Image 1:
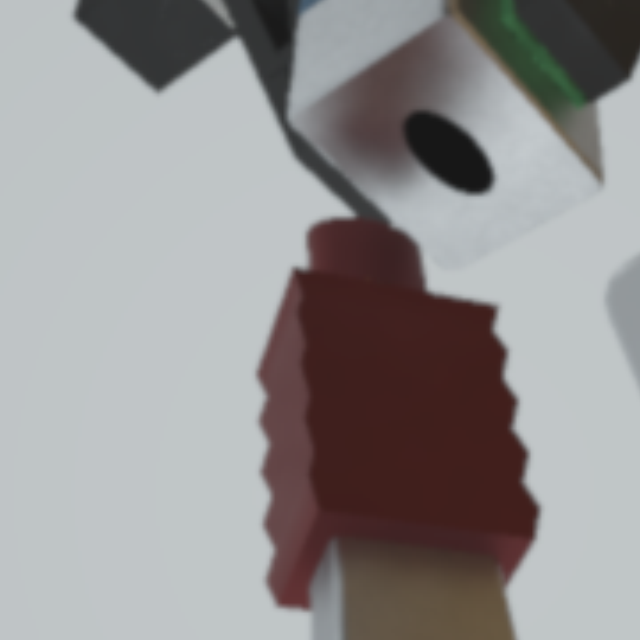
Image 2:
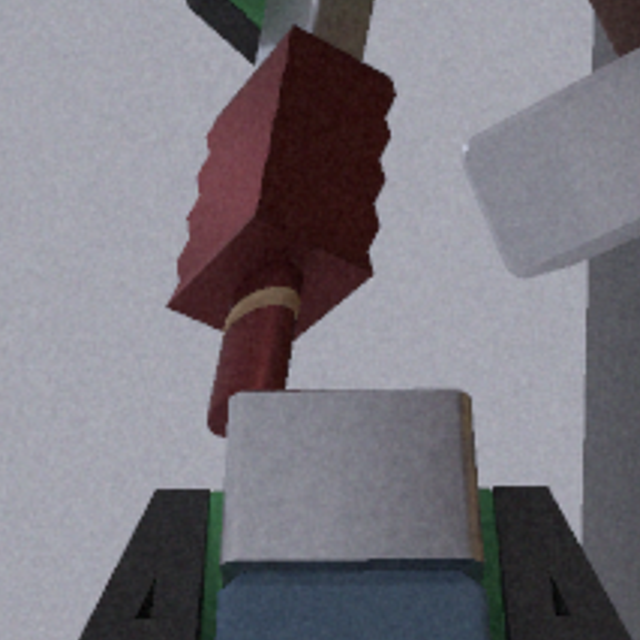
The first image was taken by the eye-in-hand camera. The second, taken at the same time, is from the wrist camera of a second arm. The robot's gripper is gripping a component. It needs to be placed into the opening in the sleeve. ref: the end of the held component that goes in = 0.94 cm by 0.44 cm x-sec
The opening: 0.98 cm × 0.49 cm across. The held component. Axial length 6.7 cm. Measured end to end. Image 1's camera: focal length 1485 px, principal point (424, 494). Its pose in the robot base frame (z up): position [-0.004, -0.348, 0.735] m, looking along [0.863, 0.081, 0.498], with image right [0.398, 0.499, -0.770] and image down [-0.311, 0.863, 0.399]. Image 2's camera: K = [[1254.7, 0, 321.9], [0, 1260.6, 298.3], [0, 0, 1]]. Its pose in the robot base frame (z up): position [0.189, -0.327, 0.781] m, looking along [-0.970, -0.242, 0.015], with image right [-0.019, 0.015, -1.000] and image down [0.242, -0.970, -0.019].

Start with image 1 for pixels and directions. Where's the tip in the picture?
(363, 240)
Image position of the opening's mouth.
(449, 154)
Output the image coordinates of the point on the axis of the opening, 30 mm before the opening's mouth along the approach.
(447, 454)
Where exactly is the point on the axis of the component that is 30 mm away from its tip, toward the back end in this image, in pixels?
(400, 539)
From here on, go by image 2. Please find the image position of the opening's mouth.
(350, 466)
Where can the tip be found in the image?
(243, 414)
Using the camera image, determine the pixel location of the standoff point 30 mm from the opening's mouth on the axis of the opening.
(346, 162)
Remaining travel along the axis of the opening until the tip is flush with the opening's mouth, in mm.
4.8 mm
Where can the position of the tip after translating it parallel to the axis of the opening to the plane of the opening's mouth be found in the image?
(240, 471)
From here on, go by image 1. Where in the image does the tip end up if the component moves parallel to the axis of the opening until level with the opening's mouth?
(366, 198)
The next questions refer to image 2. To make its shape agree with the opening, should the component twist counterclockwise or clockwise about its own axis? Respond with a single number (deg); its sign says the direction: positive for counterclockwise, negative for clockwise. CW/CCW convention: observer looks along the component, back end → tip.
-33
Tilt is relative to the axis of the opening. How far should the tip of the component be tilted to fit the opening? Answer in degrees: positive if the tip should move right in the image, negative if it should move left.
+7°
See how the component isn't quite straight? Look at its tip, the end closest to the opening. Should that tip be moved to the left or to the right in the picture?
Right
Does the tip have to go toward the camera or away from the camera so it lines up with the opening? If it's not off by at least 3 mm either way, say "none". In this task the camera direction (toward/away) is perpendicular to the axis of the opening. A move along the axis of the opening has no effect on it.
none
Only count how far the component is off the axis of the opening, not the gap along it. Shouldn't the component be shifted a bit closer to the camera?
Yes
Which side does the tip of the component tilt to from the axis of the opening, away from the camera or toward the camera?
away
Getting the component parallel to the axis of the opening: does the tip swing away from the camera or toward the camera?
toward
